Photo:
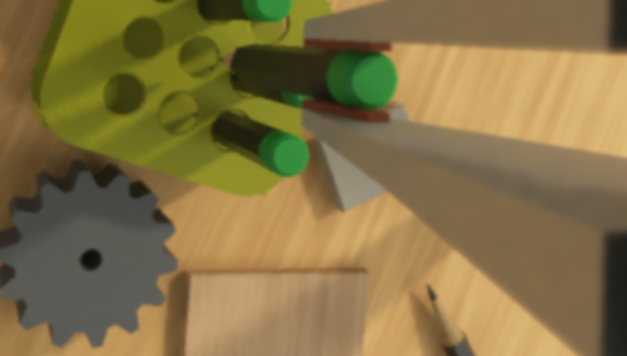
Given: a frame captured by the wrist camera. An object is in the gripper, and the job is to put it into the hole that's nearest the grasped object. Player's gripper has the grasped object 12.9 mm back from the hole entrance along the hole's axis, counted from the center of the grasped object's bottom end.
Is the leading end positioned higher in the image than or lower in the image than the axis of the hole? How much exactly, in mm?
Higher, 0.1 mm

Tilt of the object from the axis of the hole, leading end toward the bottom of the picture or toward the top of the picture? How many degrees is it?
Down, 0.6°

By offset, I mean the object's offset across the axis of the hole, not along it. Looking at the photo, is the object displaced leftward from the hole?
No

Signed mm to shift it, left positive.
3.0 mm
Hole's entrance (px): [198, 57]
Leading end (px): [222, 59]
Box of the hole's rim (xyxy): [178, 37, 218, 77]
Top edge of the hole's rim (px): [198, 37]
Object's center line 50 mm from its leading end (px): [288, 68]
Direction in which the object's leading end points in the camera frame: [-0.34, -0.01, 0.94]
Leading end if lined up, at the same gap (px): [211, 60]
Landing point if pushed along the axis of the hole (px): [209, 57]
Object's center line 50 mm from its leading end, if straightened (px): [287, 71]
